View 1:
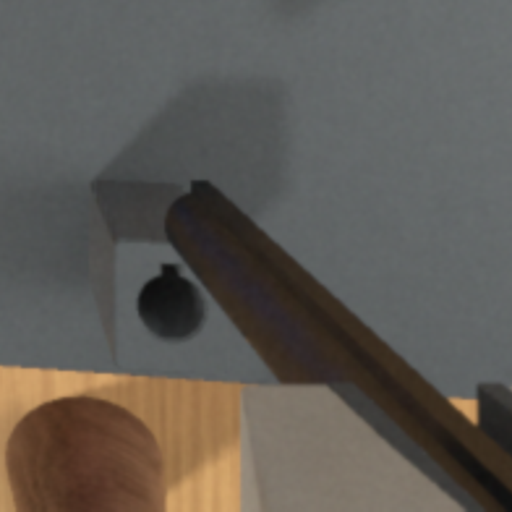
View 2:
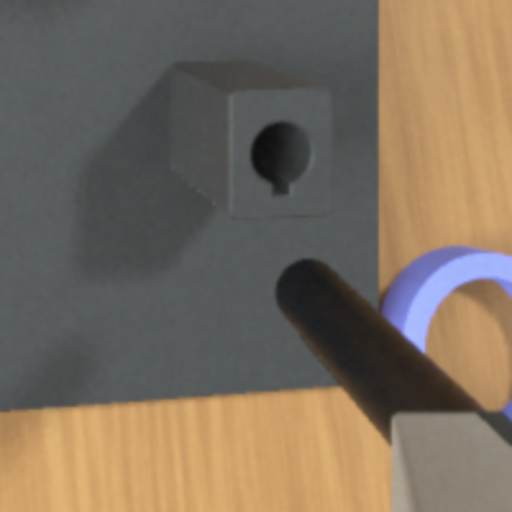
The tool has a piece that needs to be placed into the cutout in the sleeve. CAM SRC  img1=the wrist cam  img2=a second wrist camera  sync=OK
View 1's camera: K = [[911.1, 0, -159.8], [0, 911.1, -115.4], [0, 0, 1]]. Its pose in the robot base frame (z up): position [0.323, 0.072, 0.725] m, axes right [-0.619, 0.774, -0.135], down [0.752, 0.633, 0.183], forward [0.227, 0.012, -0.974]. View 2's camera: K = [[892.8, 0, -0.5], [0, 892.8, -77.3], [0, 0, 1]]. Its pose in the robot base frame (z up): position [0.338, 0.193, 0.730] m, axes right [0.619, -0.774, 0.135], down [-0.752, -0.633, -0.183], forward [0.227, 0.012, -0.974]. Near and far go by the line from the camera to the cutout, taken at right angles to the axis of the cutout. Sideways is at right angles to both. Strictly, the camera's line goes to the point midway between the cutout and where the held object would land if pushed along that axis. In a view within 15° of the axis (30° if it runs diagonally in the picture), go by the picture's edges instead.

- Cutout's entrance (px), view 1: (171, 307)
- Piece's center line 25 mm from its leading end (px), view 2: (407, 395)
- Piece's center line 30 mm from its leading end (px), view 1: (310, 346)
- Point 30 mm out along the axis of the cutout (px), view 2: (412, 229)
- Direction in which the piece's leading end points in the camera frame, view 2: [-0.05, 0.00, 1.00]

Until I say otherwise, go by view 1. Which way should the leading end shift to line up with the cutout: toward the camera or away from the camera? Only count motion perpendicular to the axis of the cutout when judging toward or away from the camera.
Away

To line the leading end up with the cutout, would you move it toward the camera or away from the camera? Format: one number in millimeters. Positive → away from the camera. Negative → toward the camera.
+12
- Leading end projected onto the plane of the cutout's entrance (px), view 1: (180, 198)
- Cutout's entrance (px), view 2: (282, 154)

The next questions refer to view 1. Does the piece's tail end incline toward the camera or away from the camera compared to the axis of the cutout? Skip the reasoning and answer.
Away

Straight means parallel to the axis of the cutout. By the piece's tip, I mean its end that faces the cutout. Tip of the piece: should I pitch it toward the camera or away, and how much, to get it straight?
Away, 2°
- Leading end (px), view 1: (198, 224)
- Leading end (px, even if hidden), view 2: (306, 290)
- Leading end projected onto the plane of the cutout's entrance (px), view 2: (273, 262)
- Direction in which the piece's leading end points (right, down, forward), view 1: [0.05, 0.00, 1.00]
